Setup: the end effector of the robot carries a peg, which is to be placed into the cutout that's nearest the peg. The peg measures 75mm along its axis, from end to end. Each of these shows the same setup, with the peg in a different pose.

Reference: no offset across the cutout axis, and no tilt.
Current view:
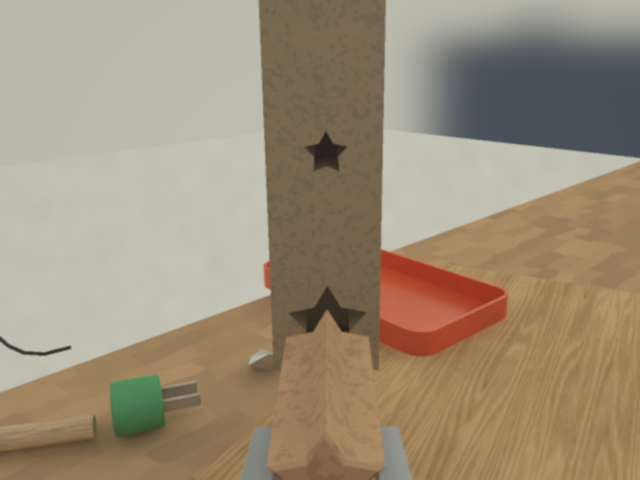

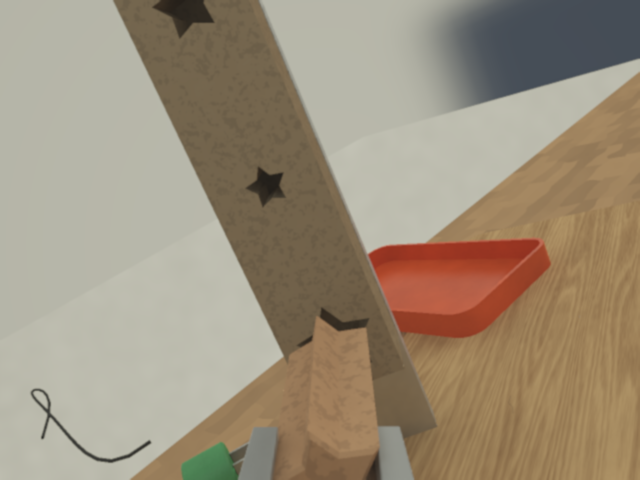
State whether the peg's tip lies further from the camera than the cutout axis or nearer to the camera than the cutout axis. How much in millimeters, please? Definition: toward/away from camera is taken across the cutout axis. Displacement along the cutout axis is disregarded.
5.0 mm nearer
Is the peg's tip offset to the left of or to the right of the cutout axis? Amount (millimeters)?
1.9 mm left
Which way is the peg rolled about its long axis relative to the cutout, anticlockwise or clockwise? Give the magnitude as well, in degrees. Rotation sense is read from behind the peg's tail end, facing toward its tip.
1° clockwise
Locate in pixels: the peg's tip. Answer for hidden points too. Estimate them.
x=332, y=351
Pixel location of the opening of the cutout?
x=337, y=342

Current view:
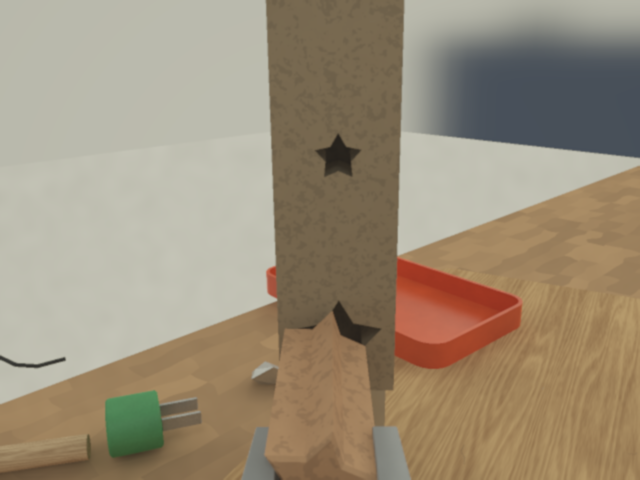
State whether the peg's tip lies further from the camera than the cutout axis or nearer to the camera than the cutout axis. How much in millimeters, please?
1.8 mm further
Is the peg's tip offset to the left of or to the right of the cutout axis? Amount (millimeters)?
6.3 mm left
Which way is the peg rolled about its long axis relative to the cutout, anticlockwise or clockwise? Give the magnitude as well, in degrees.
14° clockwise
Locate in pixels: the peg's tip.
x=322, y=347
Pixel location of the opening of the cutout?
x=338, y=341

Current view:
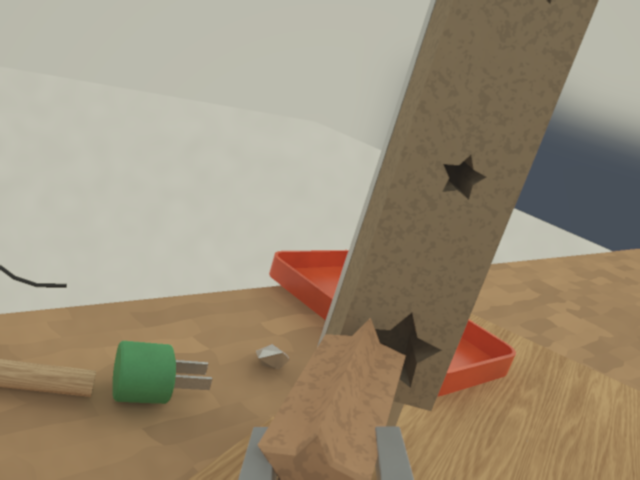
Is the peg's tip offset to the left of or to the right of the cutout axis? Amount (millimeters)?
13.0 mm left
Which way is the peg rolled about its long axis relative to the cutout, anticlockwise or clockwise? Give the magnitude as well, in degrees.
7° anticlockwise
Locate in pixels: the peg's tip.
x=362, y=355
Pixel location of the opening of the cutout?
x=397, y=351

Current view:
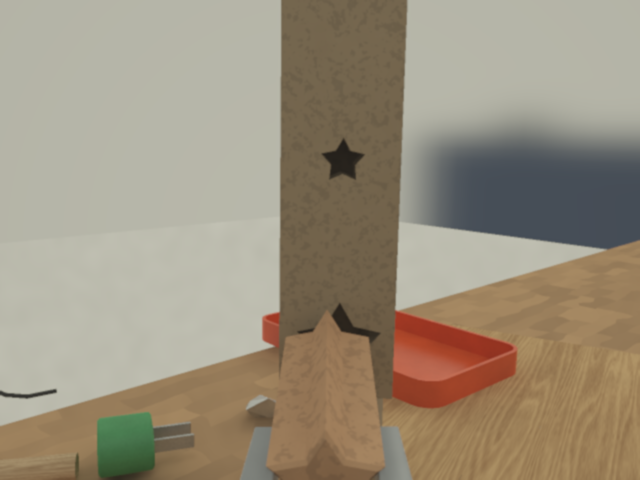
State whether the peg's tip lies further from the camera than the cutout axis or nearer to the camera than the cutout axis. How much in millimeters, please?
0.5 mm nearer
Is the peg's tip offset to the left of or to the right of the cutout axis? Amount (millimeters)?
4.4 mm left
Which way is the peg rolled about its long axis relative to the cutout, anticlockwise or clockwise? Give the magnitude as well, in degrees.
1° anticlockwise
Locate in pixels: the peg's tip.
x=327, y=347
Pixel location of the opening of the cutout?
x=338, y=345

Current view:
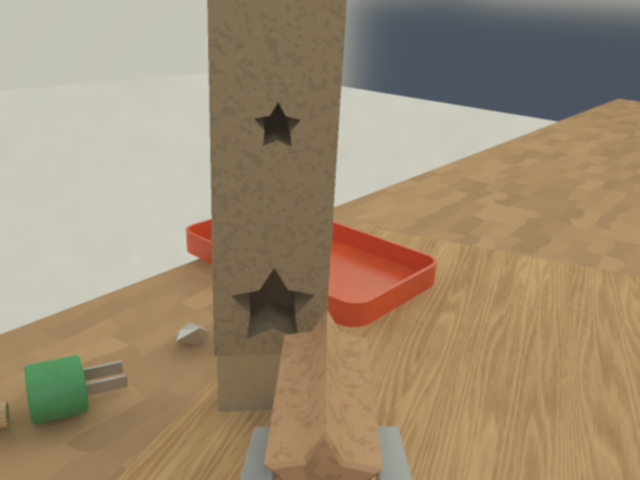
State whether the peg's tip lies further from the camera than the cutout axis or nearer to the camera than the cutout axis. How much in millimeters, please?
13.5 mm further
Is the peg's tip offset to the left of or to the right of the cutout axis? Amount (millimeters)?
16.7 mm right
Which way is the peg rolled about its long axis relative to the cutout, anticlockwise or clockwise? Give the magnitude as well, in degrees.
0°
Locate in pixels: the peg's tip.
x=325, y=347
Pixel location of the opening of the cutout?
x=273, y=307

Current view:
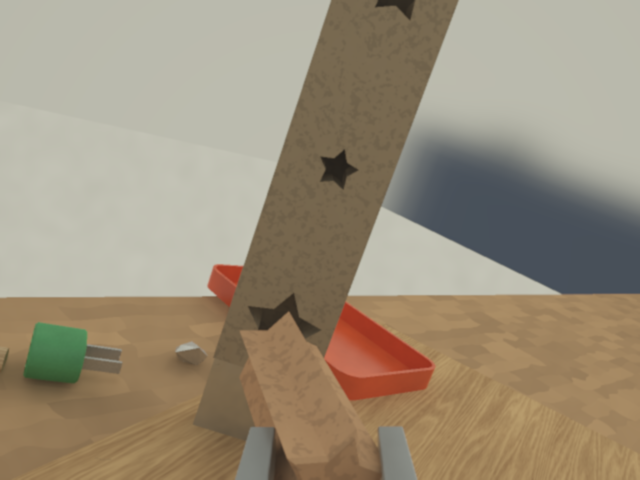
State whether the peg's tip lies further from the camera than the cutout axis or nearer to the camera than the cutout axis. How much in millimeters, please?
1.9 mm nearer
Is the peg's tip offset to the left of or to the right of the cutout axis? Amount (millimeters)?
1.3 mm left
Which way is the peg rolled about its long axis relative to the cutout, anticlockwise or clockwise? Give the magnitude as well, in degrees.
1° clockwise
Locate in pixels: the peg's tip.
x=273, y=349
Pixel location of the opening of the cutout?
x=280, y=329

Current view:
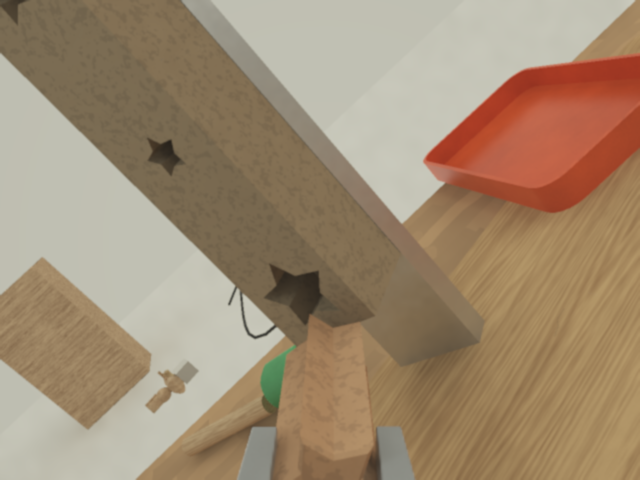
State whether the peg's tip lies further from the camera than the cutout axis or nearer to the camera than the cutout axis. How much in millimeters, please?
9.5 mm further
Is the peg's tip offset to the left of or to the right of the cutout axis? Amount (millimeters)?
19.0 mm right
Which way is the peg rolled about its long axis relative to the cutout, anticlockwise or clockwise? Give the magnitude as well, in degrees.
13° clockwise
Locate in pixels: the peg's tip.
x=329, y=347
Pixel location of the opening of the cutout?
x=299, y=294
